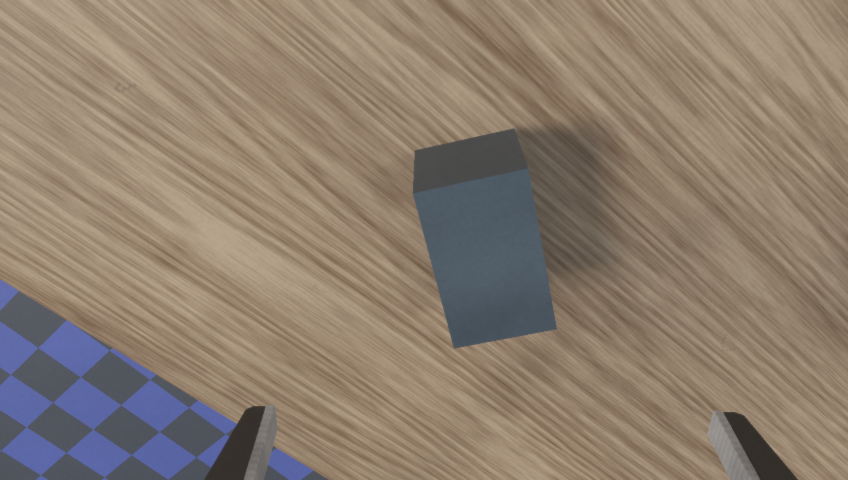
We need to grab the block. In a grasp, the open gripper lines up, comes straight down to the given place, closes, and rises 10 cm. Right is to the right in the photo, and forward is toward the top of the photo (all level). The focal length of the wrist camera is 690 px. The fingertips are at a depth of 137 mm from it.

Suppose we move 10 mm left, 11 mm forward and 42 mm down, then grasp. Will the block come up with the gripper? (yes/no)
yes
